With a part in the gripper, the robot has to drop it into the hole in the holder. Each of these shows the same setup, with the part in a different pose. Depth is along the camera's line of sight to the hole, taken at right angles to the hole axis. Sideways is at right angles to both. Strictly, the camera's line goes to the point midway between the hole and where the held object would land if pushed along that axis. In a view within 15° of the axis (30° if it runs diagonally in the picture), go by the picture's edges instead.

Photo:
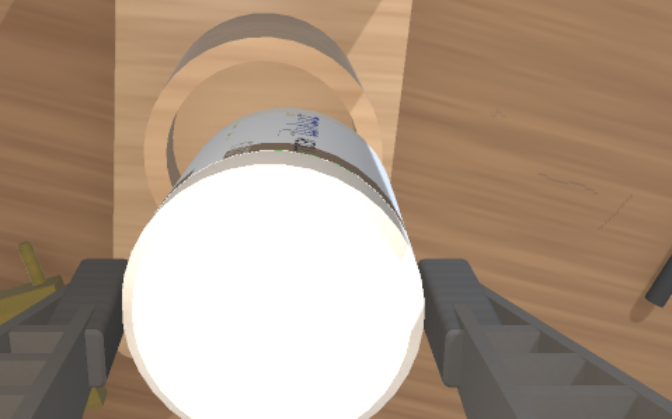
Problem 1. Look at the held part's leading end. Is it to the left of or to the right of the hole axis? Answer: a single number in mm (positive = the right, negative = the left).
5.3

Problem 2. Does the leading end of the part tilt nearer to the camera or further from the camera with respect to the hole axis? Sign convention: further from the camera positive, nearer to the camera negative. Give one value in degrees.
4

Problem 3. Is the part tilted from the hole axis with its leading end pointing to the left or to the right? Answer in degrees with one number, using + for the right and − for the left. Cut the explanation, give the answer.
3
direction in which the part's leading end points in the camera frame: [0.05, -0.28, 0.96]

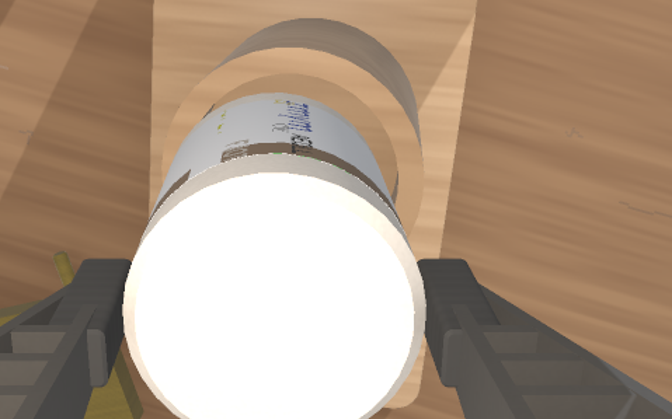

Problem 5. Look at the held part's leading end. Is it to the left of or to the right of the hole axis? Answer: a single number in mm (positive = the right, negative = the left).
-1.9

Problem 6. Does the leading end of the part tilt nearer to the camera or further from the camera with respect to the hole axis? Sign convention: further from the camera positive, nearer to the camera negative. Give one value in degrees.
3

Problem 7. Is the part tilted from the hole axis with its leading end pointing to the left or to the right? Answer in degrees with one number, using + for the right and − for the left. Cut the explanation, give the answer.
-7
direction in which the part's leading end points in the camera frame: [0.00, -0.35, 0.94]

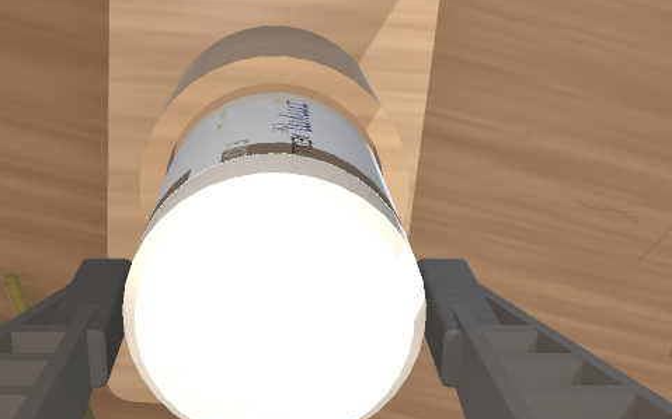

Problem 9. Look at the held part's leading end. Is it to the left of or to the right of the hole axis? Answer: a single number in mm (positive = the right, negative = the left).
0.0

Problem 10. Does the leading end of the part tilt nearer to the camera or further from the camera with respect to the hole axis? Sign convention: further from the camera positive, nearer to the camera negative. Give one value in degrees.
0

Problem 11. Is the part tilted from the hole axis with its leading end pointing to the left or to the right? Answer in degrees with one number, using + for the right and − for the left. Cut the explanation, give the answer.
0
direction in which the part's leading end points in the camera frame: [0.00, -0.35, 0.94]

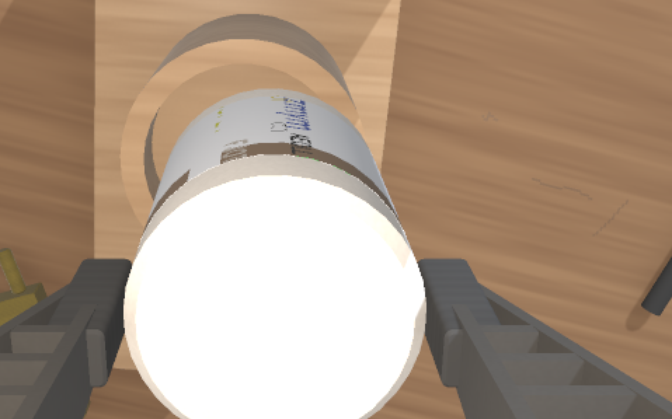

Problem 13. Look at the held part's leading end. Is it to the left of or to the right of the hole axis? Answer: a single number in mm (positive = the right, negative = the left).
6.2

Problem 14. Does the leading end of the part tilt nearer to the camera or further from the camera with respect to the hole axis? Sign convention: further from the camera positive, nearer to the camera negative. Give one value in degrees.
-1

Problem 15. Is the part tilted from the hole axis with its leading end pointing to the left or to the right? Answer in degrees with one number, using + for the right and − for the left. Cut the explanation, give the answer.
-1
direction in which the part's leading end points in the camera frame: [-0.01, -0.37, 0.93]

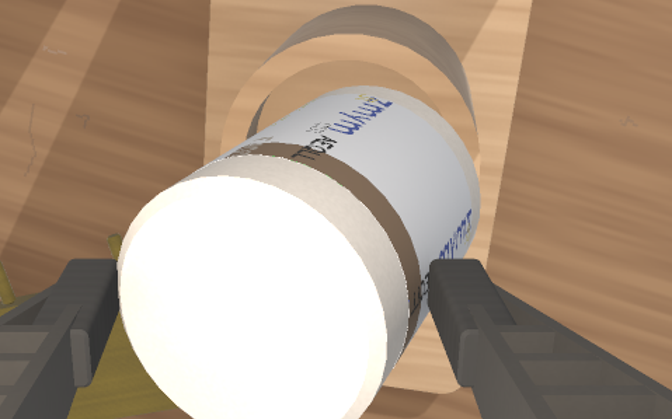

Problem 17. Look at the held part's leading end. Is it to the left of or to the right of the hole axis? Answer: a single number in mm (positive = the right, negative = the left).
6.7

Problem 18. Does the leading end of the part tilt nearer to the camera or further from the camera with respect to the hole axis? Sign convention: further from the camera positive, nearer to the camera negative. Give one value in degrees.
-5

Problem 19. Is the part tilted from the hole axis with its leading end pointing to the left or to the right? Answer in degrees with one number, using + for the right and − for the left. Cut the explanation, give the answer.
14
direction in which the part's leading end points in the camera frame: [0.41, -0.37, 0.83]

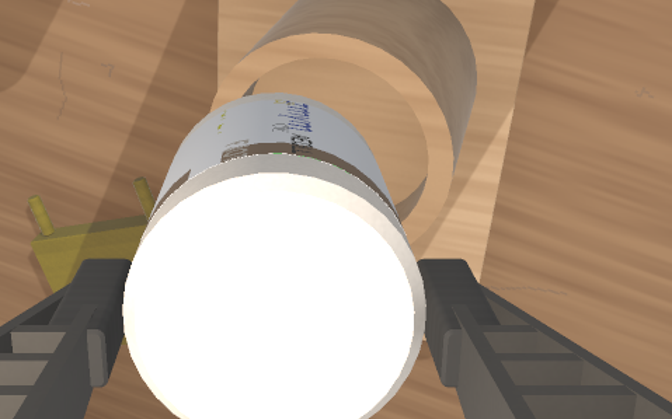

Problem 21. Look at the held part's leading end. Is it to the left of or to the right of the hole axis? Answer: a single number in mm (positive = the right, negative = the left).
-5.0

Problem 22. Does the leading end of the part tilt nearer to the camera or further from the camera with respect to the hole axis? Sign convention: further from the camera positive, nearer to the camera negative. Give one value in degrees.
17

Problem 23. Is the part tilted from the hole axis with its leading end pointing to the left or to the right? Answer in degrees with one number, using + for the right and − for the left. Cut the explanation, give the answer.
-10
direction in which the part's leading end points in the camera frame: [0.00, -0.35, 0.94]

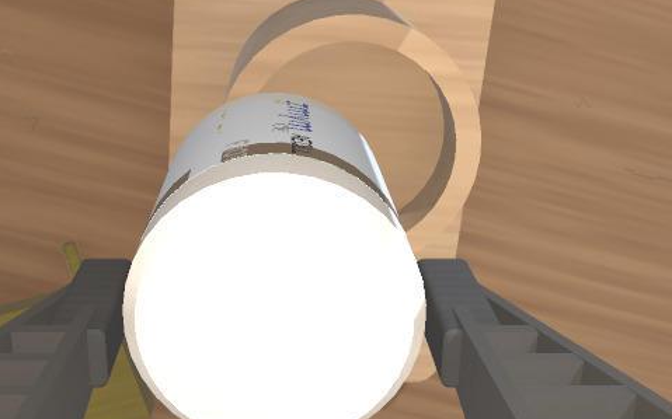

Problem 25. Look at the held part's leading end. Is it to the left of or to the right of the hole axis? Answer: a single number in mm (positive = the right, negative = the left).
-16.9

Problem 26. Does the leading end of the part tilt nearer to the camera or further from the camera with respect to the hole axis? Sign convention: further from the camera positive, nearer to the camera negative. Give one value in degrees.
0

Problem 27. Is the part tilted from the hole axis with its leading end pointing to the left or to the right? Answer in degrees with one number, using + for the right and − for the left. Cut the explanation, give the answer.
0
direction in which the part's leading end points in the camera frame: [0.00, -0.35, 0.94]

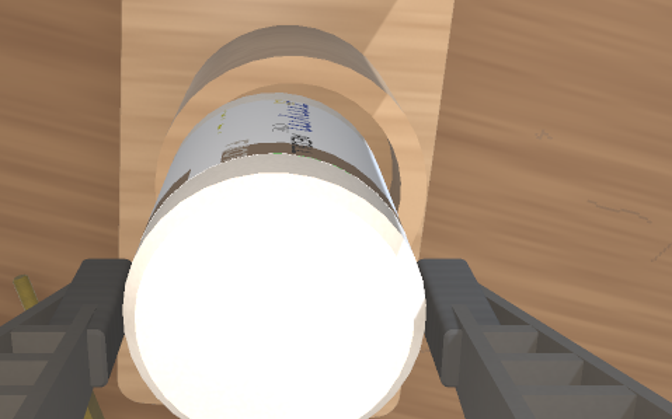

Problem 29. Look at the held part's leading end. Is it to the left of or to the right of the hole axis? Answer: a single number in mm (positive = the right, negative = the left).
-3.4

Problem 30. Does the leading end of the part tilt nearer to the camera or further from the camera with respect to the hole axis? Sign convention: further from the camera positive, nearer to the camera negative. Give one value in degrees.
0

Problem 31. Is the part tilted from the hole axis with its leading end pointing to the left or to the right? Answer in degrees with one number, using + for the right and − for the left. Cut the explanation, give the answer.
0
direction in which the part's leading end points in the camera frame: [0.00, -0.35, 0.94]
